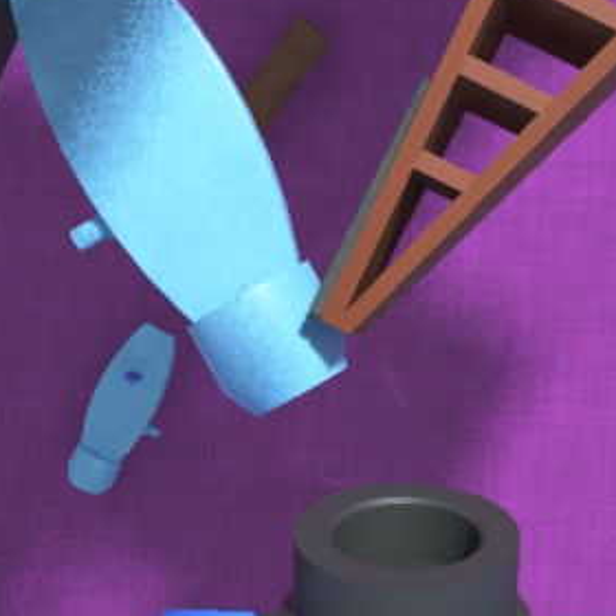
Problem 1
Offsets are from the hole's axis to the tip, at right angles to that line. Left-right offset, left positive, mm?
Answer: 9 mm

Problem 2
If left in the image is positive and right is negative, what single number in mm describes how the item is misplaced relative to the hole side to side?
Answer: +9 mm

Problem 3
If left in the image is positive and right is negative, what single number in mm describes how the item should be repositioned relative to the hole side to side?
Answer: -9 mm

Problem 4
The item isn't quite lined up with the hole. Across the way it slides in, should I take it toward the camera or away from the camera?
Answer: away

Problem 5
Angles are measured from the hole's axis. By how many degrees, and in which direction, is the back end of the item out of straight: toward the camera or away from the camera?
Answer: 20°, away from the camera

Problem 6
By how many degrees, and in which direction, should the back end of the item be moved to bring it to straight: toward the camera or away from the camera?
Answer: 20°, toward the camera

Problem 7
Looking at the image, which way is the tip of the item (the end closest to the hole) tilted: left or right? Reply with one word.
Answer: right

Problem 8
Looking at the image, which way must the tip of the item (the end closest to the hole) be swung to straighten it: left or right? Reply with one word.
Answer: left

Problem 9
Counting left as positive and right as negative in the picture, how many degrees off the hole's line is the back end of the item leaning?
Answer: 29°
